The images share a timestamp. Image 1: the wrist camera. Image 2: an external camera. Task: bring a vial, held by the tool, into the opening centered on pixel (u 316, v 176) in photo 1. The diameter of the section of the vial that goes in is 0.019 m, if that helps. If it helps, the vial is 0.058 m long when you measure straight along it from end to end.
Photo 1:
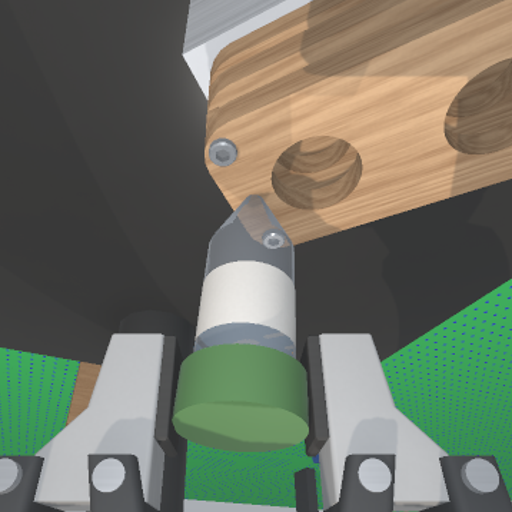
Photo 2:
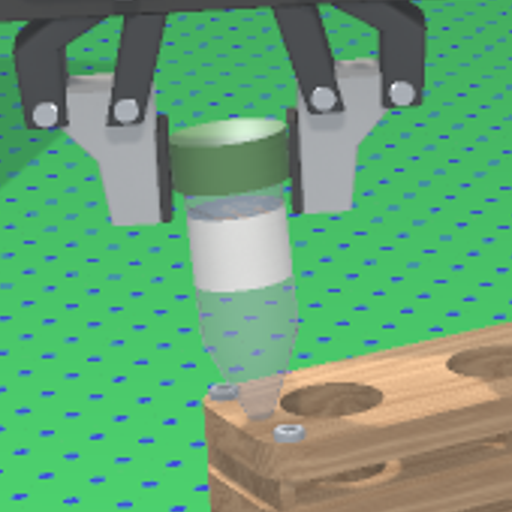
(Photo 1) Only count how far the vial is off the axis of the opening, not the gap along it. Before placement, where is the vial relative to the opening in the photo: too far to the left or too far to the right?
It's too far to the left.
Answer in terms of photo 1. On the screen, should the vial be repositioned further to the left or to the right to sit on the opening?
It should be repositioned further to the right.
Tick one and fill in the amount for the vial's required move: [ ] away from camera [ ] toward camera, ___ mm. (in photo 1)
Toward camera, 5.5 mm
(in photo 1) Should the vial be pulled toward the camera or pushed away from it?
pulled
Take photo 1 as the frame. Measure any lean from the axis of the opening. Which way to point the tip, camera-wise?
Toward the camera.
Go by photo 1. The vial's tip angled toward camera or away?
away
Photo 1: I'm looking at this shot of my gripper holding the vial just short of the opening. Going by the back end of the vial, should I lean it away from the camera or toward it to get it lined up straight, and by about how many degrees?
Away from the camera, 3°
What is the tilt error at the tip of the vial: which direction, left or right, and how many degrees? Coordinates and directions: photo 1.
Right, 3°
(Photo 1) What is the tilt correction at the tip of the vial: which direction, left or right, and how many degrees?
Left, 3°
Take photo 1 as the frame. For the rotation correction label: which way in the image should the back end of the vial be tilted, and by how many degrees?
Right, 3°
